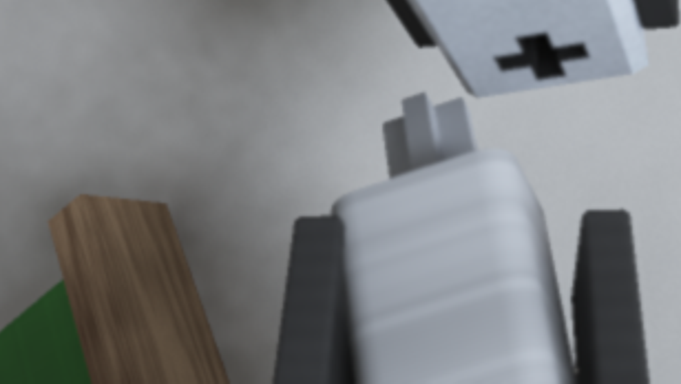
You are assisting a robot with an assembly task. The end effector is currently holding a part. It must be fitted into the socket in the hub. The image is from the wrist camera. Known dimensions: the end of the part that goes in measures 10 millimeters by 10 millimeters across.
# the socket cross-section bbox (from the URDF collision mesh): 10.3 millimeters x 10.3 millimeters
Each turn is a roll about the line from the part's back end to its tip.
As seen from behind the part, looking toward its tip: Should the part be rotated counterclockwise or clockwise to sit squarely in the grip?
clockwise
